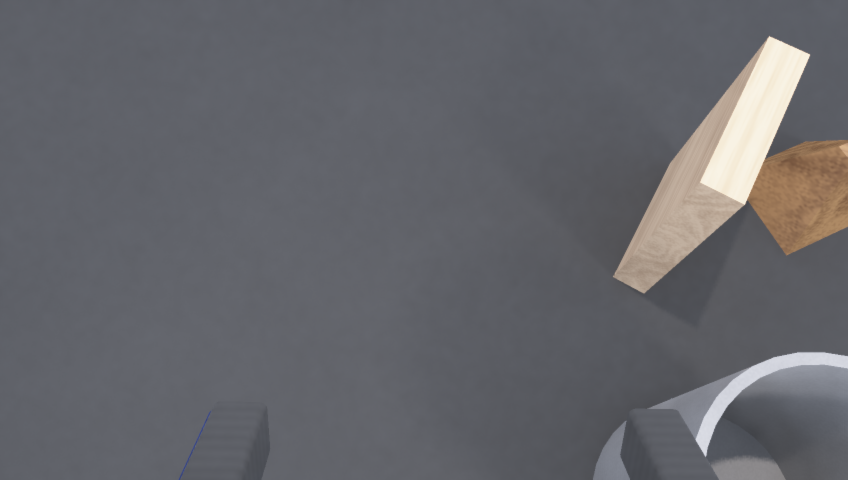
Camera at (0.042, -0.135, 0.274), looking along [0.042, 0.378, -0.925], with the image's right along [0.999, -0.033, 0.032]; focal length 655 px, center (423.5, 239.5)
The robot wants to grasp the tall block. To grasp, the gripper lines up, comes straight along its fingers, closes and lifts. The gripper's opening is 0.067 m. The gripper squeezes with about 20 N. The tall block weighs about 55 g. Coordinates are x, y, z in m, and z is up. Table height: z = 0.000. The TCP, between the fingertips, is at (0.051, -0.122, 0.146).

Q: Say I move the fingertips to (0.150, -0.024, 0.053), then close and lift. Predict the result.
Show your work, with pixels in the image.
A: Open fingertips: (589, 182) and (762, 187)
Their height above the table: 0.053 m
Way in: clear.
The fingers overlap it by 0.042 m from their tips.
Width at the pads: 0.029 m
Once gripped, the pads press on it head-on.
Weight: about 55 g
Center of mass: (699, 179)
The pads can hold that.
Answer: It's held firmly, and lifts cleanly.
